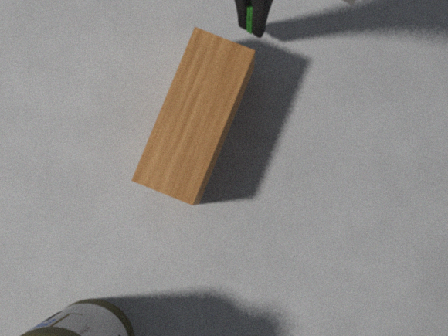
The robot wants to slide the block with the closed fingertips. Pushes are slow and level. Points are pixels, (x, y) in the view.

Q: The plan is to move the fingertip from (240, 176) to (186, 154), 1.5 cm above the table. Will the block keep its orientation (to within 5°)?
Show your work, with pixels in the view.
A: In the view, it goes mostly left.
The center of mass is at (196, 120).
The push's line passes below the center of mass.
Pushing left, below the center of mass, turns it clockwise.
Answer: No.
